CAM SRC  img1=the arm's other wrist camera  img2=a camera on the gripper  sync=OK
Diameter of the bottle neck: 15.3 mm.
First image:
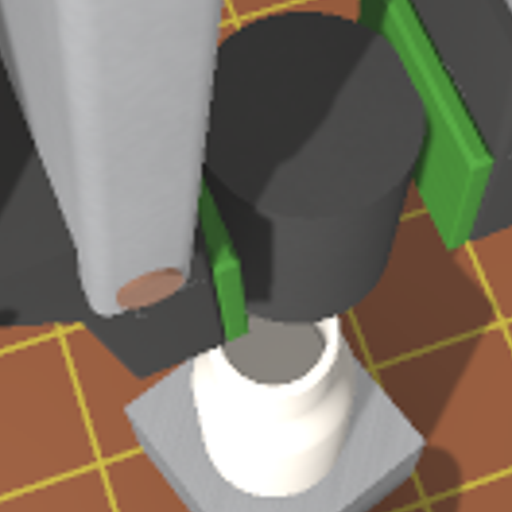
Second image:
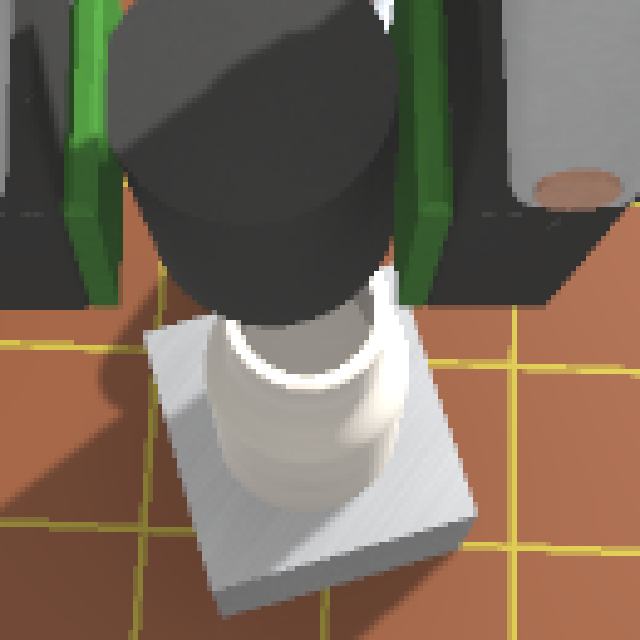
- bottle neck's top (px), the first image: x=273, y=332
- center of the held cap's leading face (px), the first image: x=294, y=232
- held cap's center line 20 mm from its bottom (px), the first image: x=305, y=135
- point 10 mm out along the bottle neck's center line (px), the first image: x=273, y=304
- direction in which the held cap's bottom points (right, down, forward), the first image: [-0.06, 0.41, 0.91]
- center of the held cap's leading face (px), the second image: x=273, y=208
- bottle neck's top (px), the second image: x=305, y=308
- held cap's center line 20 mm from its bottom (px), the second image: x=253, y=107
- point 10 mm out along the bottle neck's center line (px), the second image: x=305, y=274
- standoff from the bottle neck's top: 27.7 mm
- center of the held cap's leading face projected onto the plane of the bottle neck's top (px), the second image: x=278, y=313
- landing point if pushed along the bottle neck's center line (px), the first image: x=292, y=321
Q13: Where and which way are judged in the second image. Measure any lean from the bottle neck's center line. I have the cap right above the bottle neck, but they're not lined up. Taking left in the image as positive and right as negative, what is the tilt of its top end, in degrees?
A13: 3°
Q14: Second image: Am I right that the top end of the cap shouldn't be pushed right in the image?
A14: No
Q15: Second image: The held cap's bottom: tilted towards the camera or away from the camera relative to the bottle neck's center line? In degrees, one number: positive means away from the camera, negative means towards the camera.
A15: 1
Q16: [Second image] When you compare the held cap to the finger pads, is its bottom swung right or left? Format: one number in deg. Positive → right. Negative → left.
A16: 4
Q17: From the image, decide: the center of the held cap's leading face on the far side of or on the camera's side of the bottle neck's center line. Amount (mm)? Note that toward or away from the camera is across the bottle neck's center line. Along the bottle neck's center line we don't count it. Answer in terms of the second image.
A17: camera's side, 0.3 mm
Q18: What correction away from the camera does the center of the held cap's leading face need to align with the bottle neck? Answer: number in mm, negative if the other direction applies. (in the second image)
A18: 0.3
